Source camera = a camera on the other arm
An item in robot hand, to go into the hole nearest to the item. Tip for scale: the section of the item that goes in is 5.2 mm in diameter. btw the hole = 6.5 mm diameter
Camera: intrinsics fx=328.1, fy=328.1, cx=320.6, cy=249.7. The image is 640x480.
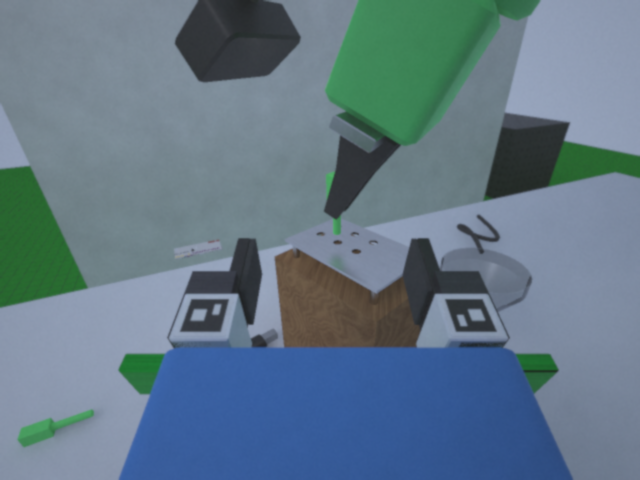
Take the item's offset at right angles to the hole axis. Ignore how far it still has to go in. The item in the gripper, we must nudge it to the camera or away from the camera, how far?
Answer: Away from the camera, 5 mm.
